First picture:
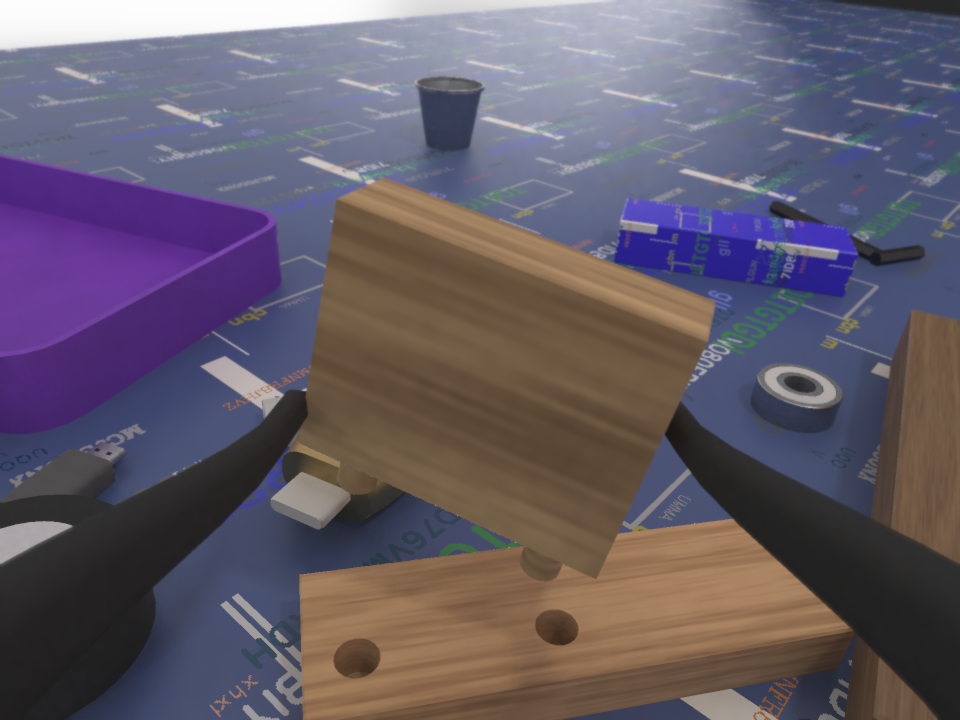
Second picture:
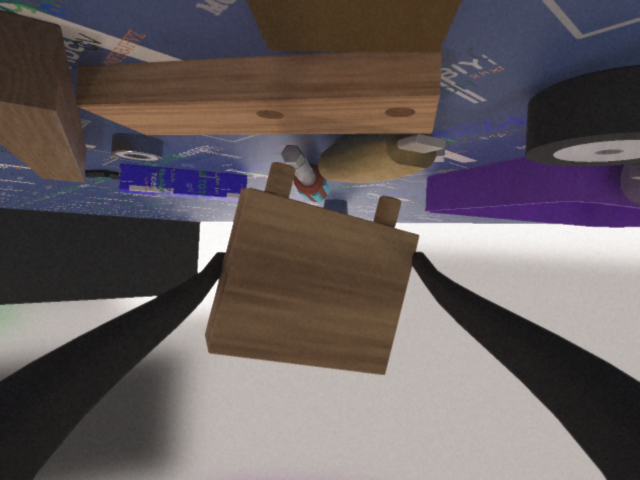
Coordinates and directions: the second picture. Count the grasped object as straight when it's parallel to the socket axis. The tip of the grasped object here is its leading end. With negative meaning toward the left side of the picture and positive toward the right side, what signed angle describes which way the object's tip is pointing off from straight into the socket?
+11°
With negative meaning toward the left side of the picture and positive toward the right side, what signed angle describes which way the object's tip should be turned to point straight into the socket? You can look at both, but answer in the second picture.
-11°
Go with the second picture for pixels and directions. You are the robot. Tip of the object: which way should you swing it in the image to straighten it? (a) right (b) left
b
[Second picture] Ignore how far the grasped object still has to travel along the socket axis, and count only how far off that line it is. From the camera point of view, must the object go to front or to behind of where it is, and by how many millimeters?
To front, 11.9 mm
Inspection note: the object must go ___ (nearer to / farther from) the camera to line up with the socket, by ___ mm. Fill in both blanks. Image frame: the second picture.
Nearer to, 11.9 mm
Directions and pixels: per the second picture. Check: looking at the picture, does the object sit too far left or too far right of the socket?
Too far right
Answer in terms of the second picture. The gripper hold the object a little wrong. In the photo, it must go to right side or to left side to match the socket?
Left side
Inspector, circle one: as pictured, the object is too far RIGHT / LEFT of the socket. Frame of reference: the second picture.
Right
